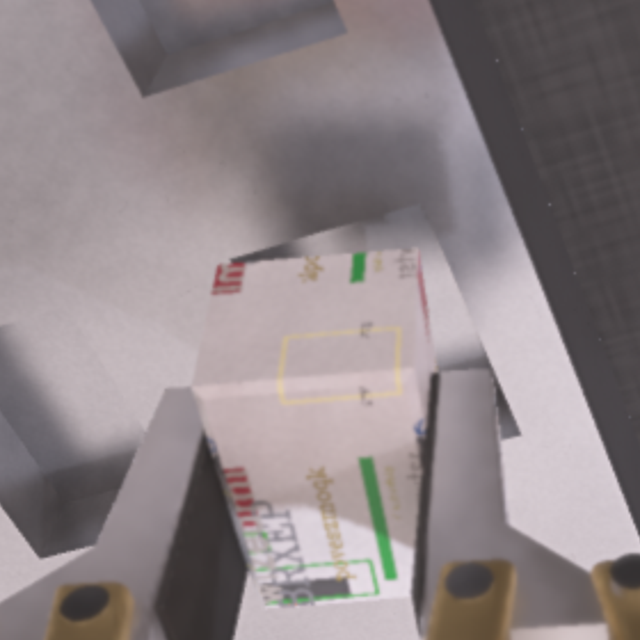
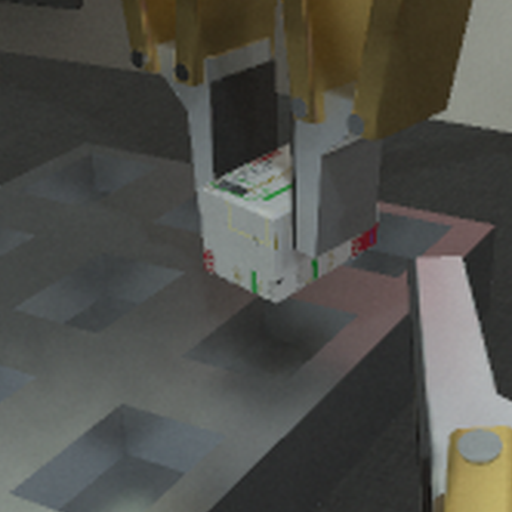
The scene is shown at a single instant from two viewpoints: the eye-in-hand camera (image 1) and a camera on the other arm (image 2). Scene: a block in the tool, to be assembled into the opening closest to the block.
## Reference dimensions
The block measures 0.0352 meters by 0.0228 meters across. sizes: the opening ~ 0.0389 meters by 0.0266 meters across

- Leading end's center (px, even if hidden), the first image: x=343, y=367
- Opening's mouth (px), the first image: x=382, y=351
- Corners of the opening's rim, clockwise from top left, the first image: x=229, y=259, x=421, y=203, x=522, y=435, x=348, y=480
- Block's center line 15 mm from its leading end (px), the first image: x=336, y=453
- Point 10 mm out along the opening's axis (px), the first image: x=374, y=395
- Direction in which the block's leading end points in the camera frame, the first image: [-0.06, -0.65, 0.75]
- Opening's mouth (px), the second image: x=272, y=335
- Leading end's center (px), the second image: x=292, y=259
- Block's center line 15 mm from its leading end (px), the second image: x=290, y=203
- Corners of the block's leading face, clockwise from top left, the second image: x=211, y=272, x=306, y=219, x=371, y=246, x=276, y=303
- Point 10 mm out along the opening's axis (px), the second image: x=271, y=297
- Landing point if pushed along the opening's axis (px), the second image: x=292, y=320
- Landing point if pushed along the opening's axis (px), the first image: x=359, y=296
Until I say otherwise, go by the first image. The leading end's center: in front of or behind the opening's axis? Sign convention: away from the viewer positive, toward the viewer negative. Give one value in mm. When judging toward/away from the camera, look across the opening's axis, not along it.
-7.9
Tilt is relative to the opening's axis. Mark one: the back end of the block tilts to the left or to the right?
right
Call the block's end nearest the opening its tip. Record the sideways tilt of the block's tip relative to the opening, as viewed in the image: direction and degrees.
Left, 4.4°
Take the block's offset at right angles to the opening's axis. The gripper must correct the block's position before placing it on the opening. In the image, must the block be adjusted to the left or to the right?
To the right
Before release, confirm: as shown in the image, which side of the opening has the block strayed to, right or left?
Left
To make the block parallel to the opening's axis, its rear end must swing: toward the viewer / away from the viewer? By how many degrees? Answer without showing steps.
Toward, 4.3°
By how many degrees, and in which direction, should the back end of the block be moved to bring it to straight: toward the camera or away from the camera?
4.3°, toward the camera
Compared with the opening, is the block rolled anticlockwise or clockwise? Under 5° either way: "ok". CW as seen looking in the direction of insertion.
Clockwise
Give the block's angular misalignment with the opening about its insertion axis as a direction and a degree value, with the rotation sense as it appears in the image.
clockwise 14.3 deg
